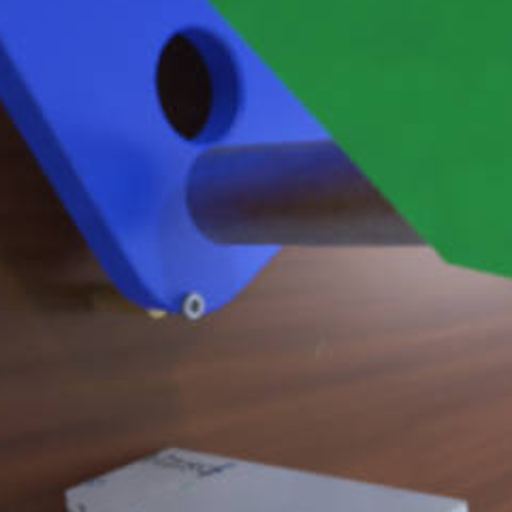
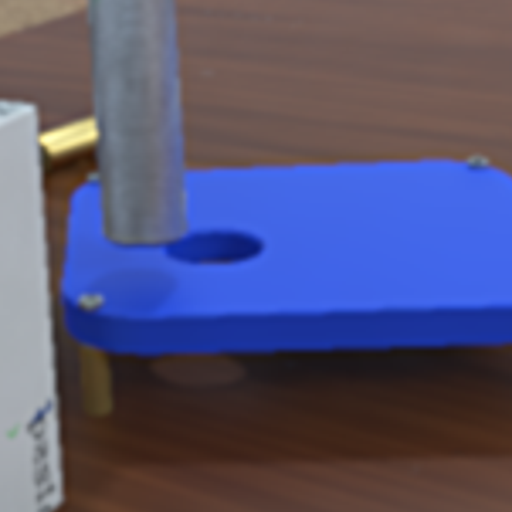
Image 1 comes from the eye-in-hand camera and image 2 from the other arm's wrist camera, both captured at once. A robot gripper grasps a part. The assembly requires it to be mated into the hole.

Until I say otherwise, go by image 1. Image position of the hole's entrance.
(203, 87)
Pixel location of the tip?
(219, 195)
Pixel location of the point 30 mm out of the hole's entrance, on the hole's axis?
(354, 83)
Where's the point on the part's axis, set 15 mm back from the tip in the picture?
(292, 193)
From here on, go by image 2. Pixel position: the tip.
(145, 237)
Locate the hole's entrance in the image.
(213, 246)
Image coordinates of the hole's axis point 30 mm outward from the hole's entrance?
(205, 95)
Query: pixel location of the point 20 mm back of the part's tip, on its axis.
(138, 131)
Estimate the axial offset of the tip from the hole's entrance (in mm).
6.8
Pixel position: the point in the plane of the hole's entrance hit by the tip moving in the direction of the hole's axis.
(147, 272)
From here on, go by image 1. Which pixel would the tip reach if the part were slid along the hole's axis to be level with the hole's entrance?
(187, 194)
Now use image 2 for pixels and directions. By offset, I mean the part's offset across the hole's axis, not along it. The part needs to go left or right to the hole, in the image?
Right
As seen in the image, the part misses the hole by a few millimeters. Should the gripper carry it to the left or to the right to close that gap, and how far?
To the right, 12.6 mm
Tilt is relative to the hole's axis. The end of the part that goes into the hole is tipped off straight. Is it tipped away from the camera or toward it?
toward
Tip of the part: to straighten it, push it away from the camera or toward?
Away
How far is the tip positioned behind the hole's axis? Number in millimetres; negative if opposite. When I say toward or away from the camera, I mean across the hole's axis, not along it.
-12.7
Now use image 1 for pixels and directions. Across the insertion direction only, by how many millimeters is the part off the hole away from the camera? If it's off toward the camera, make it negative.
-4.8 mm
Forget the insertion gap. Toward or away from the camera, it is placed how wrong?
Too much toward the camera
